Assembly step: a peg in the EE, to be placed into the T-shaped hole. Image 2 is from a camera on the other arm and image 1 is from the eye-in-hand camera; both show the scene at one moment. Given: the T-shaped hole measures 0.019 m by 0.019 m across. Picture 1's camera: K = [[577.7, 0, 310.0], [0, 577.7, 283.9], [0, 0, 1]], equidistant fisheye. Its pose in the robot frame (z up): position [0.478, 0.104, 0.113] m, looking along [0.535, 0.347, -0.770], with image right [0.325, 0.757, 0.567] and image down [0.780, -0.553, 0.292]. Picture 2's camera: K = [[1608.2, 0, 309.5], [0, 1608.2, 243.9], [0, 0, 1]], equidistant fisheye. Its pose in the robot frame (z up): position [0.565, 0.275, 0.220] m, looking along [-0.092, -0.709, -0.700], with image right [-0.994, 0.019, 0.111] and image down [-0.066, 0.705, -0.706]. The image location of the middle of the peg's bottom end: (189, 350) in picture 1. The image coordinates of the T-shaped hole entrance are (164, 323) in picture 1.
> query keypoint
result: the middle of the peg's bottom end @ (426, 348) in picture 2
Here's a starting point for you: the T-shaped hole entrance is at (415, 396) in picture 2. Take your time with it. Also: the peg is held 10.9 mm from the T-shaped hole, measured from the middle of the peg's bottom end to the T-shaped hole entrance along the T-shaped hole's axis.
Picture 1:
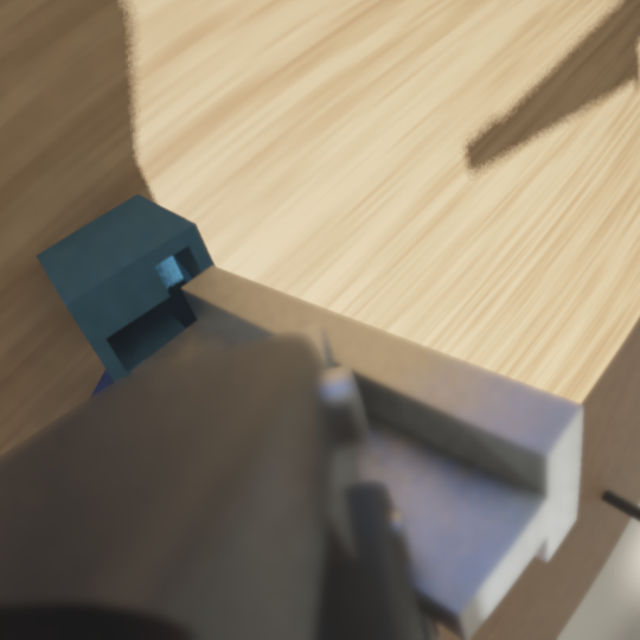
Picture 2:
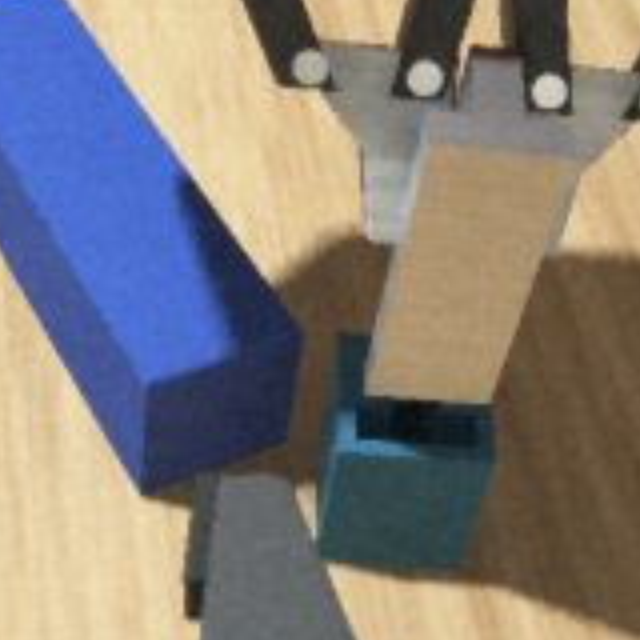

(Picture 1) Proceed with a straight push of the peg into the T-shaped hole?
Not yet. Tilt the peg's tail end 7° to the left and 2° toward the bottom of the picture, pivoting on its leading end. Then slide it straight in.
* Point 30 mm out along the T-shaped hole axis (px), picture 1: (254, 409)
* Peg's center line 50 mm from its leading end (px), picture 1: (477, 519)
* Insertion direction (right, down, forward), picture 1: [-0.57, -0.29, 0.77]
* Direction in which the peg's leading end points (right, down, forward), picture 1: [-0.66, -0.23, 0.72]
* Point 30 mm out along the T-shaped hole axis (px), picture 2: (448, 262)
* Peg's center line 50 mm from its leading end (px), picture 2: (490, 126)
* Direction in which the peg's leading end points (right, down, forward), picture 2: [-0.11, 0.62, 0.78]
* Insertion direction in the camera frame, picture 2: [-0.11, 0.71, 0.70]
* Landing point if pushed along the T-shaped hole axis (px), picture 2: (415, 394)
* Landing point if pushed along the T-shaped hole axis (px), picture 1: (163, 324)
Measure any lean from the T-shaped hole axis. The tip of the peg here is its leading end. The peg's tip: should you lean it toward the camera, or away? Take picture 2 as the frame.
toward
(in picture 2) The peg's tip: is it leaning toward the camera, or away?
away
